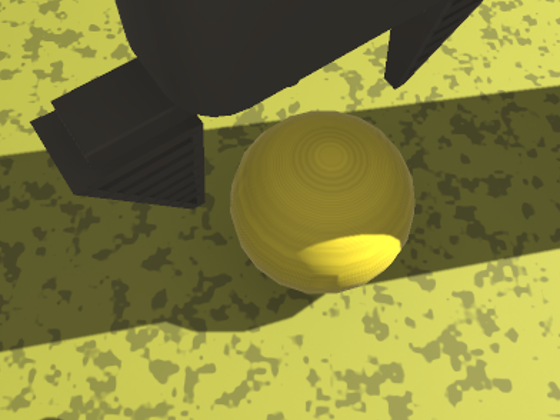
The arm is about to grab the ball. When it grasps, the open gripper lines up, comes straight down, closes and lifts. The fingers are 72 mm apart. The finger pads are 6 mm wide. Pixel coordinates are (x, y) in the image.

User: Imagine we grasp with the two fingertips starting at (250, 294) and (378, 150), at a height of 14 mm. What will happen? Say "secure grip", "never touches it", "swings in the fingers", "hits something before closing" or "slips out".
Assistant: secure grip
